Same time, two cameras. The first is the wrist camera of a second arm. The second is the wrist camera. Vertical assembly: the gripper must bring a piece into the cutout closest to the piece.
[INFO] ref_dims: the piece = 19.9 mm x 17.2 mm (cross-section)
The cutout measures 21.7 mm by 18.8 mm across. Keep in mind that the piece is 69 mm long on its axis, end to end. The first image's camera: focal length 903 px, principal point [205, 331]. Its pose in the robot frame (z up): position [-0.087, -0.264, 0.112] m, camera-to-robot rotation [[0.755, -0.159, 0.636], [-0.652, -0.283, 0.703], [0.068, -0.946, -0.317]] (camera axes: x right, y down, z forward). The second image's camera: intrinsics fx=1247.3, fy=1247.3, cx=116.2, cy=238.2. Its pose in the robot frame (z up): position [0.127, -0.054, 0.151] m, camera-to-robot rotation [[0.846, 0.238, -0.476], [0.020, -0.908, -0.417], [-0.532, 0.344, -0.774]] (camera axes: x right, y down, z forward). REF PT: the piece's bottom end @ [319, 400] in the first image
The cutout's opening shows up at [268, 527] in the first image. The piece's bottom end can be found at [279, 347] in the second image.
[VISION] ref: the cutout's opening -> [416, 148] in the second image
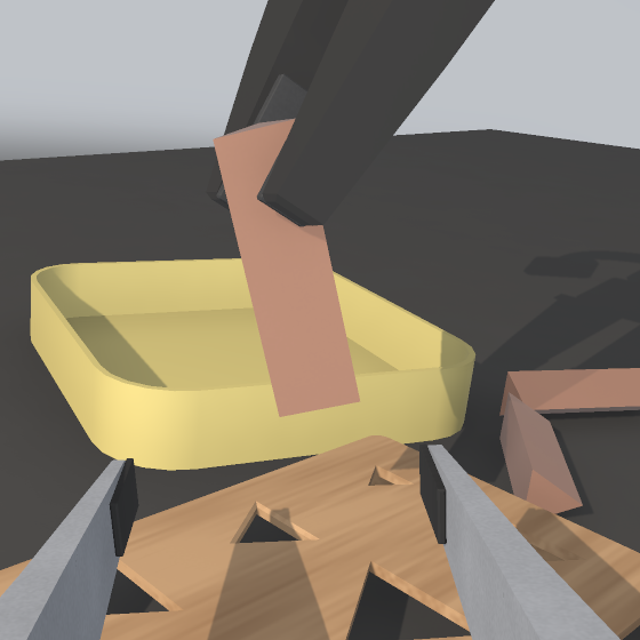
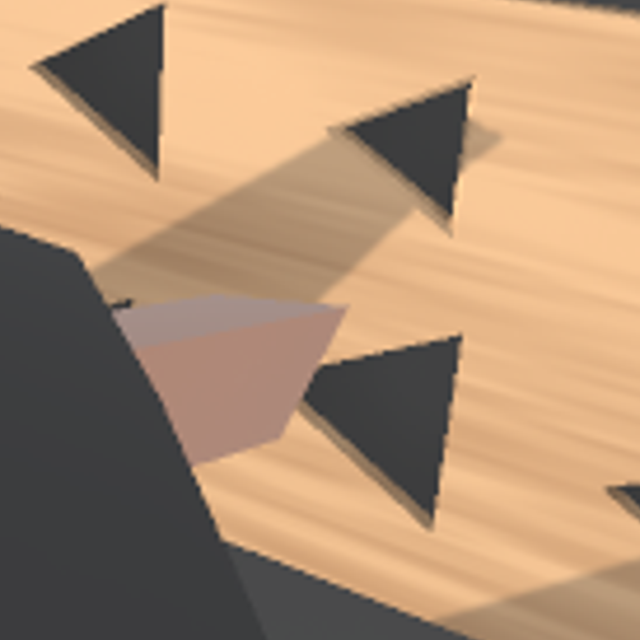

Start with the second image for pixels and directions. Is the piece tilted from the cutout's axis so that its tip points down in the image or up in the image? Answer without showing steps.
Down
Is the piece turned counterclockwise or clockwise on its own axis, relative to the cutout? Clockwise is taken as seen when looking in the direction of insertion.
Clockwise
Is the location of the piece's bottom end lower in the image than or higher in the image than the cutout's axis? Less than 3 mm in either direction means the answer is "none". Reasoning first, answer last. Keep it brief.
Tip at [279, 347], cutout at [416, 148]
Gap along the axis ≈ 42.5 mm
Pushed straight in, it lands at [402, 229]
Its miss has a component of 82.7 px down in the image
Scale that way ≈ 6.38 px/mm
Offset = 82.7 / 6.38 = 13.0 mm
=> Lower
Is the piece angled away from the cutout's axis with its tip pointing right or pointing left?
Right
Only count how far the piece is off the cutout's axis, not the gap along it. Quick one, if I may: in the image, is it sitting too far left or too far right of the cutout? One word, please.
left
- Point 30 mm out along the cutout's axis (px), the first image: [278, 427]
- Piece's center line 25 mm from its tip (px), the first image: [297, 306]
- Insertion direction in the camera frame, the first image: [-0.07, 0.95, 0.32]
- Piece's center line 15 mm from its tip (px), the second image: [203, 364]
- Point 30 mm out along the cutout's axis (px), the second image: [333, 217]
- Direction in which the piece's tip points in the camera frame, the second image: [0.67, -0.07, 0.74]
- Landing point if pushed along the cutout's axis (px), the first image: [301, 549]
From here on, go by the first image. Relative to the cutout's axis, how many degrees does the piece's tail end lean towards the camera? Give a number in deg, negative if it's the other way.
0
